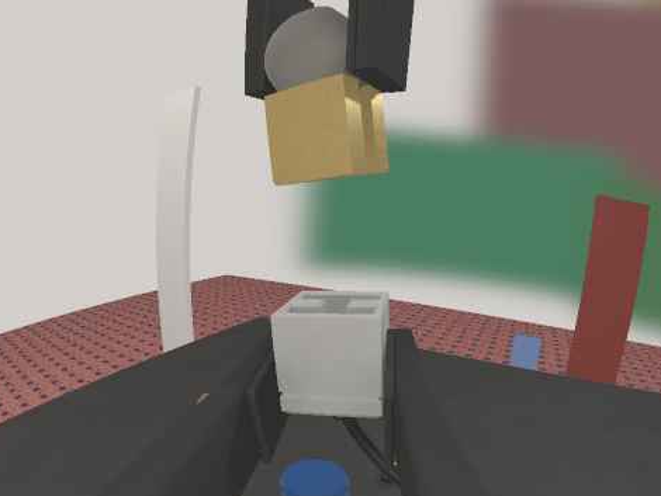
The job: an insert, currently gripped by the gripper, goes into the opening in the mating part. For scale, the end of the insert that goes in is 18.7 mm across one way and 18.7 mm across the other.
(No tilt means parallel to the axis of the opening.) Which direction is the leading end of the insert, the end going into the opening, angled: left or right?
right
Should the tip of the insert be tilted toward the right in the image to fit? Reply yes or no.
no
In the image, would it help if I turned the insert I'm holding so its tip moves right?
No
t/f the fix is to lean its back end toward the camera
false
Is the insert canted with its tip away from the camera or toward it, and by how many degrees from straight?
Tip away from the camera, 3°
